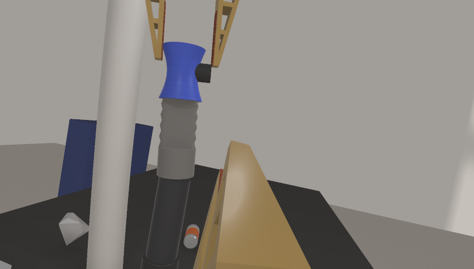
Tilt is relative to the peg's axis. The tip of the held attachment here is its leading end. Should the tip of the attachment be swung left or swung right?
It should be swung left.
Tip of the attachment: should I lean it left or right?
Left.
